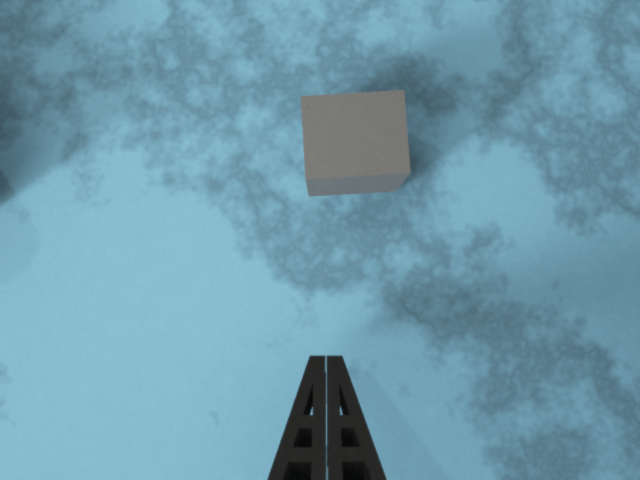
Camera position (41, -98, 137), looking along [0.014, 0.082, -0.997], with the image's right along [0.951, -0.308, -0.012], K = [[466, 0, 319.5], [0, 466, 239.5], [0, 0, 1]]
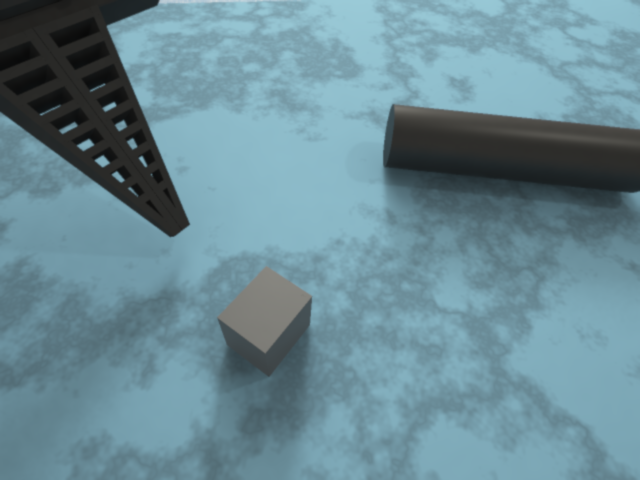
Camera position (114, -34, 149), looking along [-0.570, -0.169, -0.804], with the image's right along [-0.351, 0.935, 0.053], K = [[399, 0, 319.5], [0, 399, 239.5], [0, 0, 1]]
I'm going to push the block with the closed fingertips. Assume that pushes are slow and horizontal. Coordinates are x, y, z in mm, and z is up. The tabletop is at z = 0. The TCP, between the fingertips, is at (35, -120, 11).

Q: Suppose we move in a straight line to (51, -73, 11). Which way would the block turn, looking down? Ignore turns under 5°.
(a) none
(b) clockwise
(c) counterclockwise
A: b
